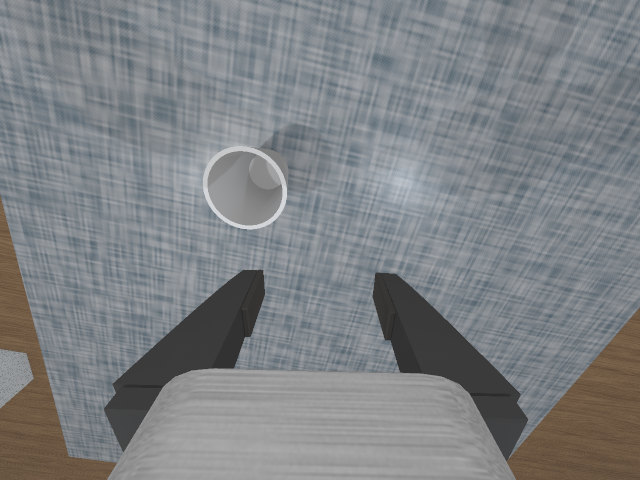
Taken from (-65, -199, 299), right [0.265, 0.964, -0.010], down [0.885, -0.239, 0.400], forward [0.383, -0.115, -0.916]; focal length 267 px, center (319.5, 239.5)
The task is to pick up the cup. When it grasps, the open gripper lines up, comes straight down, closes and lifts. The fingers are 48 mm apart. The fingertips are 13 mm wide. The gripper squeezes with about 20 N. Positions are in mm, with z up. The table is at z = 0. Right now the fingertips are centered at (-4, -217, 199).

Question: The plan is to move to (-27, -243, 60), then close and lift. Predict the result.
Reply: It's held firmly, and lifts cleanly.

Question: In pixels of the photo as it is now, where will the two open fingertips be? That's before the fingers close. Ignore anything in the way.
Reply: (260, 182) and (313, 183)

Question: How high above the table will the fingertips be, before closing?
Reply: 60 mm

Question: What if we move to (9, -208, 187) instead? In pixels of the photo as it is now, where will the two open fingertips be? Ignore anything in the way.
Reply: (295, 286) and (392, 288)

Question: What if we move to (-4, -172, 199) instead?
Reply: (365, 258) and (479, 261)
